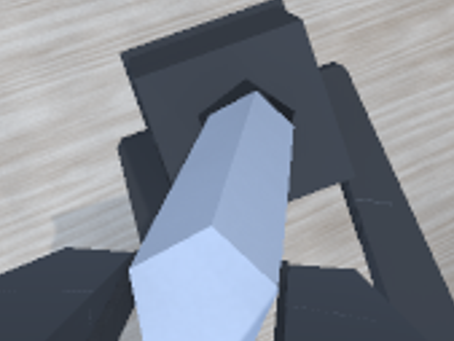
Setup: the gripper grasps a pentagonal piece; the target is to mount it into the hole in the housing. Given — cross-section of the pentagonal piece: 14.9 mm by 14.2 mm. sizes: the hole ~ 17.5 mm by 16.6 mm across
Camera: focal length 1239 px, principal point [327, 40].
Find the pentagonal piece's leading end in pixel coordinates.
[250, 134]

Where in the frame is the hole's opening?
[246, 129]

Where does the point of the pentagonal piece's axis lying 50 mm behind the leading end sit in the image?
[232, 196]

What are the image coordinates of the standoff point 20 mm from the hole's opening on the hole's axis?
[261, 150]

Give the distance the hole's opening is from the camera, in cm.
22.2 cm

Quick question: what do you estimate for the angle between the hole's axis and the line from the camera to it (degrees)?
12°

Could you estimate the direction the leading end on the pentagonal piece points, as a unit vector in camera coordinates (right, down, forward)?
[-0.01, -0.09, 1.00]

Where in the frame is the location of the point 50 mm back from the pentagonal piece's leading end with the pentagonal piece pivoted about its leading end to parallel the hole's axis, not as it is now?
[294, 199]

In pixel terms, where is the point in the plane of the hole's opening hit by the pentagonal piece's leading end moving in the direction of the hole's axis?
[248, 131]

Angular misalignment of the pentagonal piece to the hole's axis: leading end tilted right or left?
Right

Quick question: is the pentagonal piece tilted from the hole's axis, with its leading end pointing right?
Yes

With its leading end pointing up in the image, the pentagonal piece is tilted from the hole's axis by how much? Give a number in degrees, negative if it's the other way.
-1

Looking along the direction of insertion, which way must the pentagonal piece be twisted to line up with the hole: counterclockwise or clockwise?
counterclockwise

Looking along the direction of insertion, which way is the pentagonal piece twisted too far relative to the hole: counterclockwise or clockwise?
clockwise

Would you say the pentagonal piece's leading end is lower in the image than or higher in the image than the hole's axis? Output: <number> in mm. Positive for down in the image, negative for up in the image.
0

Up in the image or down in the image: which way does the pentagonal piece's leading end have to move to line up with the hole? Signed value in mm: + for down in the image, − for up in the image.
0
